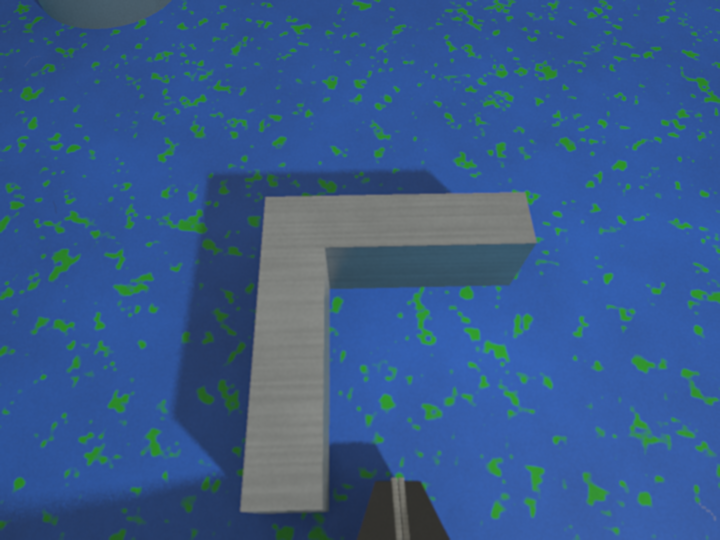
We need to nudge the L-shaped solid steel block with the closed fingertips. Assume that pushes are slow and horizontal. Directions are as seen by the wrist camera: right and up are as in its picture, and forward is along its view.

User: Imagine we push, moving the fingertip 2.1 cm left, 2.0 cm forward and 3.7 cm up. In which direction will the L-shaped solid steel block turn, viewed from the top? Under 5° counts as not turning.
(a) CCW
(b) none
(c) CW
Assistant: c
